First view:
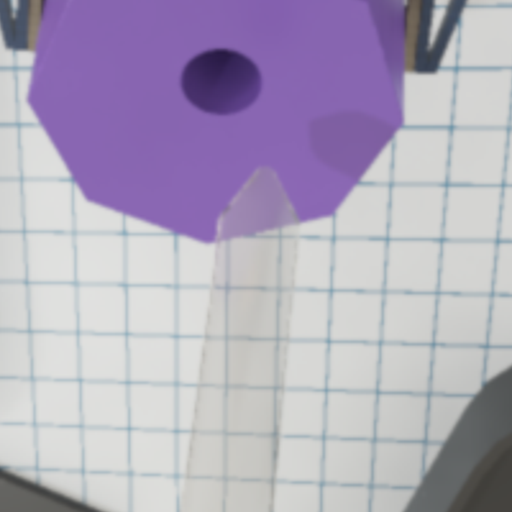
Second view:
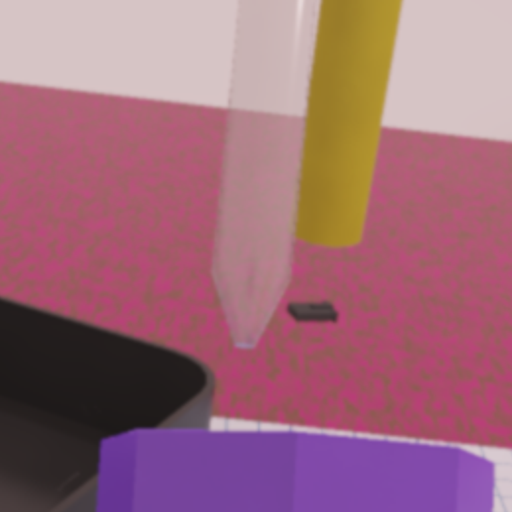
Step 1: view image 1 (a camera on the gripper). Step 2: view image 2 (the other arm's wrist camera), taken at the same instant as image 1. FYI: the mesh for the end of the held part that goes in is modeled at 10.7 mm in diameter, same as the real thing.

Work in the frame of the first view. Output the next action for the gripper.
Tilt the held part's tail end 2.1 deg right, pivoting on its tip. Move the held part 6.9 mm left and 3.0 mm closer to the camera. Then push it straight in.
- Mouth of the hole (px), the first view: [221, 82]
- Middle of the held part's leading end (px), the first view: [265, 174]
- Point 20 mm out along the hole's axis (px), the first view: [211, 189]
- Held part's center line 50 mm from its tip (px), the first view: [229, 485]
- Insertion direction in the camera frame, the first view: [0.10, -0.87, 0.48]
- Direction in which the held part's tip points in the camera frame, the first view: [0.13, -0.87, 0.48]
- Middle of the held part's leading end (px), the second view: [244, 345]
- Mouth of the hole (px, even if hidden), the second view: [289, 447]
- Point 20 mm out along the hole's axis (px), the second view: [298, 296]
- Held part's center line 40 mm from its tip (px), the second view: [272, 57]
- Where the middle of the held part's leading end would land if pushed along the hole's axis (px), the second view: [238, 446]
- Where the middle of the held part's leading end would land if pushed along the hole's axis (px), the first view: [270, 102]
